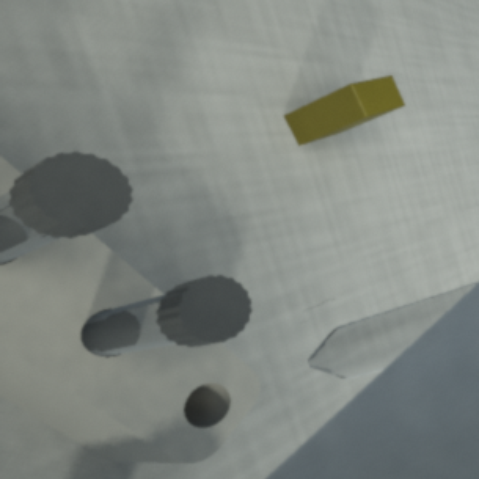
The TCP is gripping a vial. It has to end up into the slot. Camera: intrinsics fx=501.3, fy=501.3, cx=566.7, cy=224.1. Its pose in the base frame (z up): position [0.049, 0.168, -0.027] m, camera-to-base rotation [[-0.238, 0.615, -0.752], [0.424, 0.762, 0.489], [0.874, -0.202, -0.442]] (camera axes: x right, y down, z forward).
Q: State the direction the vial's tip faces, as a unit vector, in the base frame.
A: [0.12, 0.04, -0.99]

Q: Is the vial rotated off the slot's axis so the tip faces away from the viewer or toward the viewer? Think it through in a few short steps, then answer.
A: If it were straight, the vial would be seen about 35° from end-on
It's seen about 39° from end-on
Its rear end leans 39 - 35 = 4° away from the viewer, so its tip points toward the viewer
So: toward

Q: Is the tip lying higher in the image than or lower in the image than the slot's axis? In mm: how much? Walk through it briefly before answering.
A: Tip at (313, 361), slot at (208, 405)
Gap along the axis ≈ 63.2 mm
Pushed straight in, it lands at (177, 378)
Its miss has a component of 29.9 px toward the top of the picture
Scale that way ≈ 3.43 px/mm
Offset = 29.9 / 3.43 = 8.7 mm
So: 8.7 mm higher

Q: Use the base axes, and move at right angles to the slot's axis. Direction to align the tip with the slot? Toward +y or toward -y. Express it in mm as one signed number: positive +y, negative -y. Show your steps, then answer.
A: Move toward the bottom of the picture ≈ 8.7 mm, along [0.76, 0.65, 0.00]
Move away from the viewer ≈ 9.2 mm, along [-0.65, 0.76, 0.00]
y: 8.7 × 0.65 + 9.2 × 0.76 = 12.6 mm
So: +12.6

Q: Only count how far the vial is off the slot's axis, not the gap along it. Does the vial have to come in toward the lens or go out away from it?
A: out

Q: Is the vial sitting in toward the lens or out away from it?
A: in

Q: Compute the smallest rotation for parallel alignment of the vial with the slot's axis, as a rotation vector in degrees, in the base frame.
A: [-2, 7, 0]

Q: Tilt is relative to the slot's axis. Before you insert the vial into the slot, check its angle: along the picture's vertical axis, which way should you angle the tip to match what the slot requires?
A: Up

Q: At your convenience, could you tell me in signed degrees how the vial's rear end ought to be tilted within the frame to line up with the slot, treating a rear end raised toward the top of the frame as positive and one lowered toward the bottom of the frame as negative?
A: -7°
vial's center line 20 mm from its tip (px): (373, 343)
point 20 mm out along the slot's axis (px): (246, 402)
